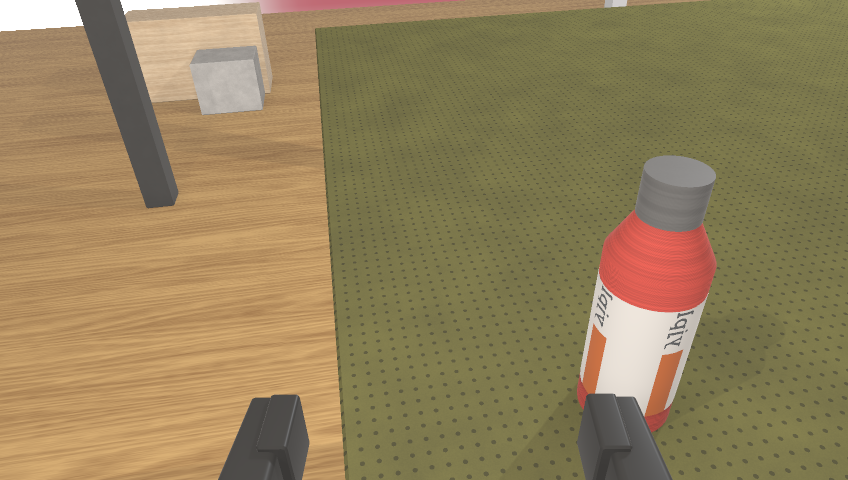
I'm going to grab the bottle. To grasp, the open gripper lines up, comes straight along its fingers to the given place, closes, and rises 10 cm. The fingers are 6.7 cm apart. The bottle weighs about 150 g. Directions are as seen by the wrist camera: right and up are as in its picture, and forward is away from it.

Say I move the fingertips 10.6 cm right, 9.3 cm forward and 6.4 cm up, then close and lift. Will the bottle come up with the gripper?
No.

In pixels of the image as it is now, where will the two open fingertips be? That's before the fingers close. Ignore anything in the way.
(615, 190) and (783, 188)

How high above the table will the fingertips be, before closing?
13.8 cm

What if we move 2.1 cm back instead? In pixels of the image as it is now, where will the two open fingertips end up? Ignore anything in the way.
(284, 450) and (608, 449)

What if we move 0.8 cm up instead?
(305, 388) and (581, 387)

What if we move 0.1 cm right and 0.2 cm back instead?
(309, 421) and (588, 421)
